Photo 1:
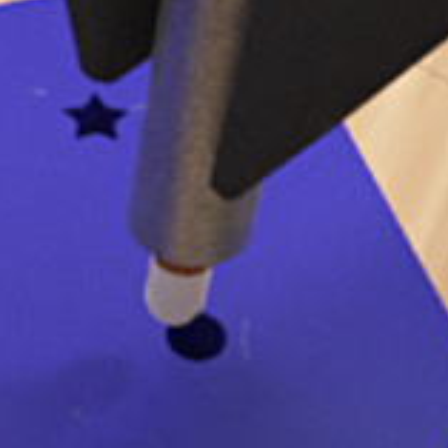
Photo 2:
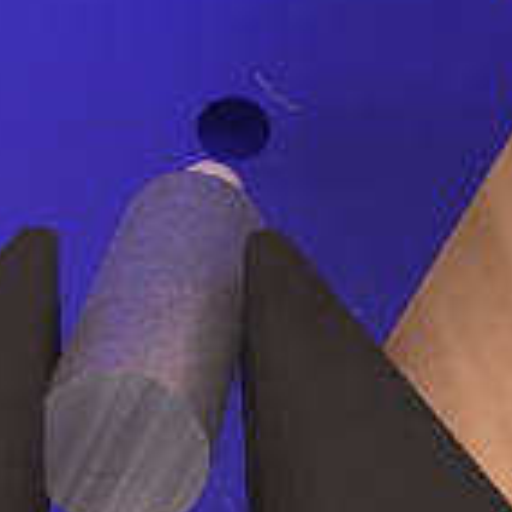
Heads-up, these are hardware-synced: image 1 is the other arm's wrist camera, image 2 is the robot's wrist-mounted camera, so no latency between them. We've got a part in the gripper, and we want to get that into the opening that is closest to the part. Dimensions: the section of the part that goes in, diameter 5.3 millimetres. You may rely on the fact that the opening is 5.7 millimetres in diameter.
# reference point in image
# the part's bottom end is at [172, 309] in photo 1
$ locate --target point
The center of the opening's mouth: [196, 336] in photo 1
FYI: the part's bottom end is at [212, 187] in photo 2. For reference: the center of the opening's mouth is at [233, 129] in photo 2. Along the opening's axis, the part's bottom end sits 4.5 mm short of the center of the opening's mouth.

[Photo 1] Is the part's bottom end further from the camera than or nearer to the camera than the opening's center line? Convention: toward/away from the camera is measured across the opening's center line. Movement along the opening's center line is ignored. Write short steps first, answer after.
Photo 1: tip at [172, 309], opening at [196, 336]
Photo 2: tip at [212, 187], opening at [233, 129]
Let g be the gap along the axis, d the offset away from photo 1's camera, and s the offset to the right in photo 1
s ≈ -2.7 mm
In photo 1 it looks 1.8 mm out along the axis: 0.62 g + 0.79 d + 0.01 s = 1.8
In photo 2 it looks 4.4 mm out along the axis: 0.47 g - 0.73 d - 0.5 s = 4.4
Solving: g = 4.5 mm, d = -1.3 mm
Answer: Nearer
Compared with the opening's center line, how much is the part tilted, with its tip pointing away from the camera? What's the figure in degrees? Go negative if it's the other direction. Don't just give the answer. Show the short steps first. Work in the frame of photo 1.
If it were straight, the part would be seen about 39° from end-on
It's seen about 48° from end-on
Its back end leans 48 - 39 = 9° further from the camera, so its tip points nearer to the camera
Answer: -9
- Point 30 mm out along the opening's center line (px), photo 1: [259, 95]
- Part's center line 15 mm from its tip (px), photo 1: [199, 173]
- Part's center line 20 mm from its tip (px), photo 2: [171, 303]
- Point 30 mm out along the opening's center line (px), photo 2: [226, 351]
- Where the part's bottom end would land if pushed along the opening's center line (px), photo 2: [213, 158]
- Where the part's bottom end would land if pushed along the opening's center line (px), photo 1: [165, 340]
